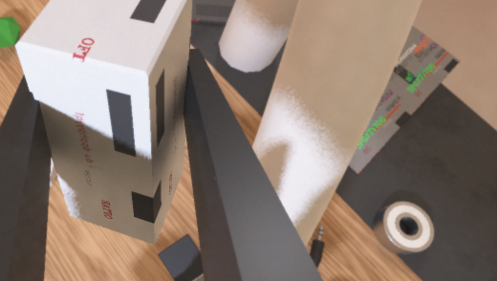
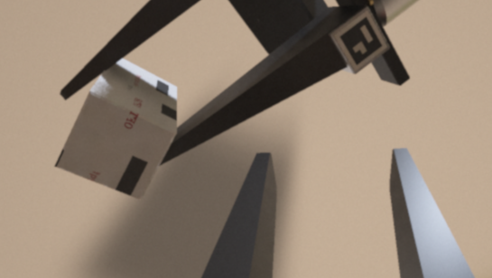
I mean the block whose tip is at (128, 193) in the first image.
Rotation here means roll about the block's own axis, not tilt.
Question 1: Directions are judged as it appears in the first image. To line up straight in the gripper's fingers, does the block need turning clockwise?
No

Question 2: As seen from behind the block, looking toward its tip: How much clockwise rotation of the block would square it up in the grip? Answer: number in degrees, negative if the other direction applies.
-24
